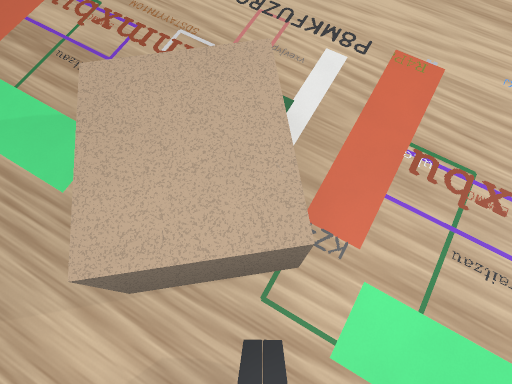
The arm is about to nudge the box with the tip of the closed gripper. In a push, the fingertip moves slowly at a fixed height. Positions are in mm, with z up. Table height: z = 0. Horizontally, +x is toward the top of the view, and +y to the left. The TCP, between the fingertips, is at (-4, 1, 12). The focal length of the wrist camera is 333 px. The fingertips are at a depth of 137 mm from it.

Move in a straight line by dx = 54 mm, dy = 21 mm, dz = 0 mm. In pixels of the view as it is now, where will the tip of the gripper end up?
(216, 223)

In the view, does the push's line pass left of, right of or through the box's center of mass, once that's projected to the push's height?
Through it

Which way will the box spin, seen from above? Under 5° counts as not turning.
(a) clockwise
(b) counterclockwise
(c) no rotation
c

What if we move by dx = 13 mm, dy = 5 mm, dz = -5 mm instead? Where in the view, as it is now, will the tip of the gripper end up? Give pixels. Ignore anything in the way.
(250, 317)

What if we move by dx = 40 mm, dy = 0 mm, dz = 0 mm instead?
(262, 254)
